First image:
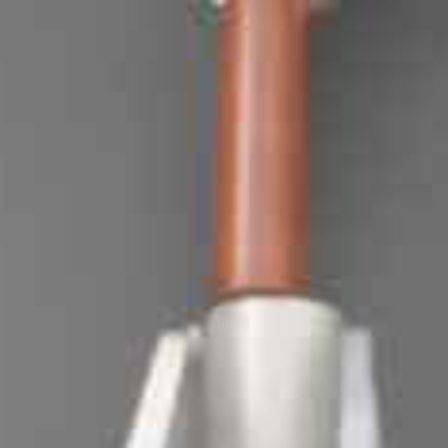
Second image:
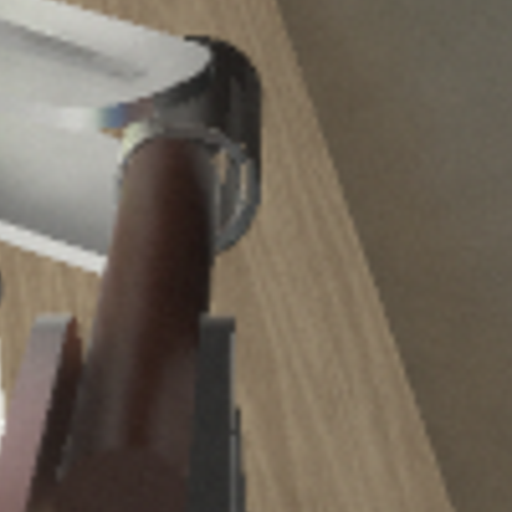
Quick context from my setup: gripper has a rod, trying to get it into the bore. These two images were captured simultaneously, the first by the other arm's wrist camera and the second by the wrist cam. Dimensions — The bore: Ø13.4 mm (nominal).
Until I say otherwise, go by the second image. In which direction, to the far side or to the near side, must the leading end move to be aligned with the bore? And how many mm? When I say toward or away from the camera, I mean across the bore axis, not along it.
Far side, 2.0 mm
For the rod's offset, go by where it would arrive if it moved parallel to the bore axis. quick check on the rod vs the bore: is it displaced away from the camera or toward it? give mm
toward the camera, 2.0 mm
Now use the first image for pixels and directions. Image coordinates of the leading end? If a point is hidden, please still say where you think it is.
[255, 302]
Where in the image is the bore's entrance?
[275, 320]
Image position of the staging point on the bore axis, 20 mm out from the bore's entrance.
[276, 186]
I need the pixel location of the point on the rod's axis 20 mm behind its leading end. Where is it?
[258, 169]
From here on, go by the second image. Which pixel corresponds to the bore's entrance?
[187, 191]
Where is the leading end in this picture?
[172, 182]
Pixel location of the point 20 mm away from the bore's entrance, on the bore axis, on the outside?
[179, 259]
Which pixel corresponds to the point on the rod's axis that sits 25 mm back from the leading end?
[159, 268]
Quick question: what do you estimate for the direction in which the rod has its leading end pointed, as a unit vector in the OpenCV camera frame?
[-0.02, -0.36, 0.93]
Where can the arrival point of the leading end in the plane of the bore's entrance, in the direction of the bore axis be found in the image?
[173, 175]
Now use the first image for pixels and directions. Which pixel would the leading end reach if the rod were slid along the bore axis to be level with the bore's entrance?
[255, 317]
